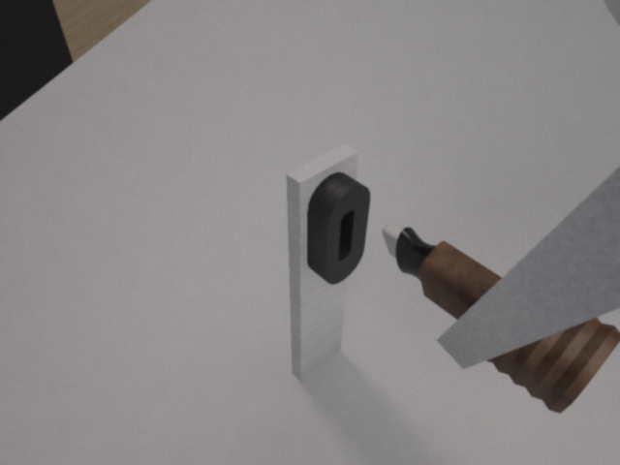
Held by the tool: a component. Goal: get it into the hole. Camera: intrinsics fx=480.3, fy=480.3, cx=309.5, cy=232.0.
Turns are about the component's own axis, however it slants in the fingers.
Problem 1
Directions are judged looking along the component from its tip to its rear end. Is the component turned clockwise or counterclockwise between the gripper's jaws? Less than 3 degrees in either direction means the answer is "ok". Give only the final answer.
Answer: clockwise

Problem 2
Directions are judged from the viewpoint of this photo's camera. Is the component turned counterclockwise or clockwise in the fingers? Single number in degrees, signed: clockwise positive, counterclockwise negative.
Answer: -25

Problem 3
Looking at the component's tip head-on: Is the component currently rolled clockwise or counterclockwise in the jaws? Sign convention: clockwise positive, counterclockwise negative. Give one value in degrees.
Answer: 25

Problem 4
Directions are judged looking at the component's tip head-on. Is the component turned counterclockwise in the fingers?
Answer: no
